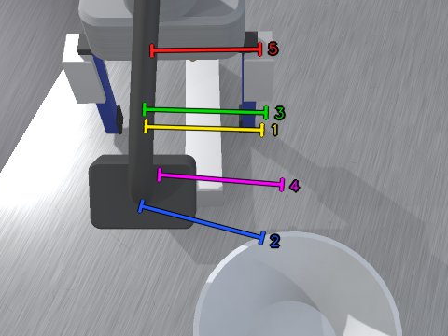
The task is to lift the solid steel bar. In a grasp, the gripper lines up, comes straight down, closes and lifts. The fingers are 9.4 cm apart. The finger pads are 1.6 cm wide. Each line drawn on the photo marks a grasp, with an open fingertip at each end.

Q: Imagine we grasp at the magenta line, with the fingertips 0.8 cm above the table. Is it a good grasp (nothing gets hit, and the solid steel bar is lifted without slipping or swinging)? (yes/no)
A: no
